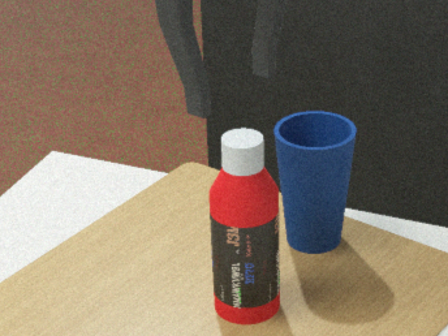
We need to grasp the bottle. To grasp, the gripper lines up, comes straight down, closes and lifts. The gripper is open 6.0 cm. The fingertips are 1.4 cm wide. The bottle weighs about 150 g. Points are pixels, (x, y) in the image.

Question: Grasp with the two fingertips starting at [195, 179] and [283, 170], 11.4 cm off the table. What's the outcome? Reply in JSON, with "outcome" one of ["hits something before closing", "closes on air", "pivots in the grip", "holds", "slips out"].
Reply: {"outcome": "holds"}
